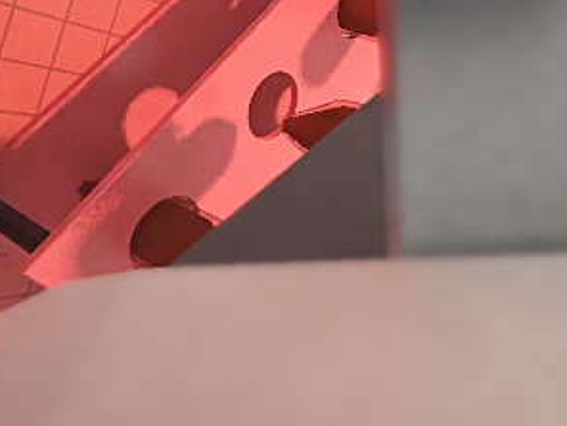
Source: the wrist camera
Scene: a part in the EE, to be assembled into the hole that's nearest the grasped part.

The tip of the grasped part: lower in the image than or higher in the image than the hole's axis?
Lower
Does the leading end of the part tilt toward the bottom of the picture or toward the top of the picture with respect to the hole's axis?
Down
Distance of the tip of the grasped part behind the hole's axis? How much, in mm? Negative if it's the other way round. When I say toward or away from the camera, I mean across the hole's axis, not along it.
-8.6
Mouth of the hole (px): (274, 106)
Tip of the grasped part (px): (284, 125)
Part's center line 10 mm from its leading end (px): (319, 132)
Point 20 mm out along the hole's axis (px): (337, 130)
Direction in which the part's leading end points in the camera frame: [-0.87, -0.17, 0.47]
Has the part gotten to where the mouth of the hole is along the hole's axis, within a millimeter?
No
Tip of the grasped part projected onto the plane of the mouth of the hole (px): (247, 110)
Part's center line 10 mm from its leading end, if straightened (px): (318, 138)
